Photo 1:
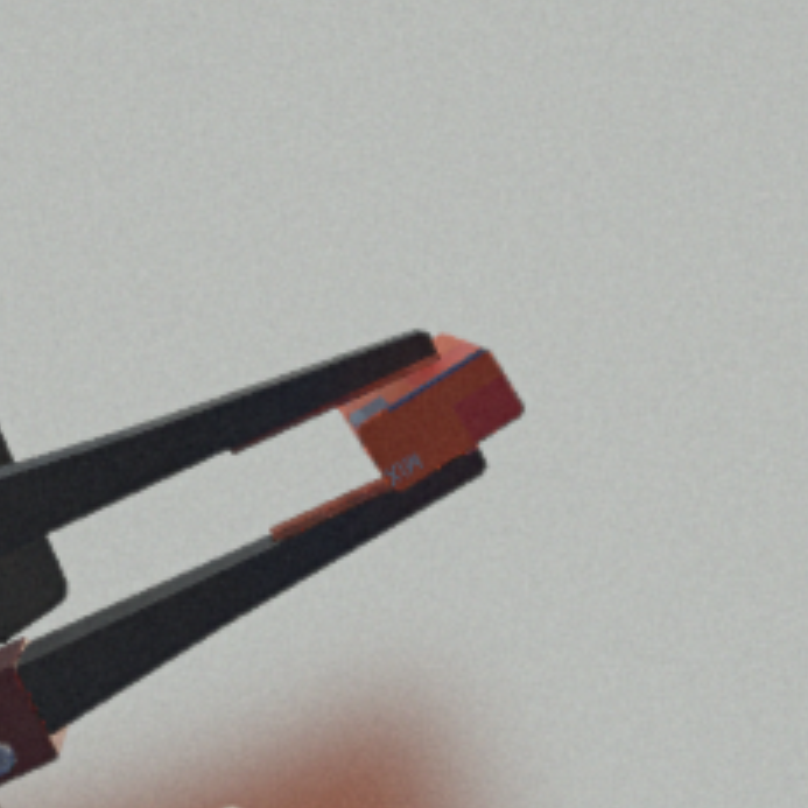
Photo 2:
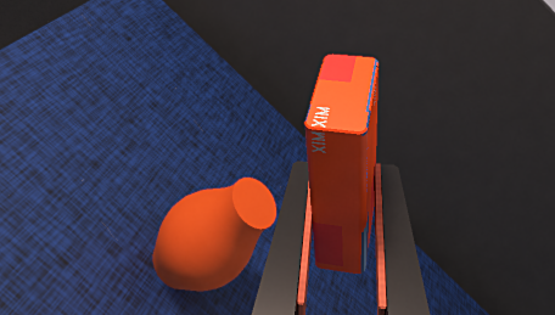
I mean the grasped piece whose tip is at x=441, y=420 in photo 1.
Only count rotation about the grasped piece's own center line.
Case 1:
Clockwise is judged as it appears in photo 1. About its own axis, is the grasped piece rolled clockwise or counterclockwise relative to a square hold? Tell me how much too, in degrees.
7° counterclockwise

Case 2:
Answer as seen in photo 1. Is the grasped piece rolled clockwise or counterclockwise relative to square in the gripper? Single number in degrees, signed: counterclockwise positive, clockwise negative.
+7

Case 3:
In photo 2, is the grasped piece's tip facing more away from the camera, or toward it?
away

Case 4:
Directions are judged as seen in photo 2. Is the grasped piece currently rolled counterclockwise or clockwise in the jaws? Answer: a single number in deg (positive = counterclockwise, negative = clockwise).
-7

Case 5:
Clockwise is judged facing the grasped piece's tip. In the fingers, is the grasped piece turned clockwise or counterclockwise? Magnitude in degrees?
7° counterclockwise
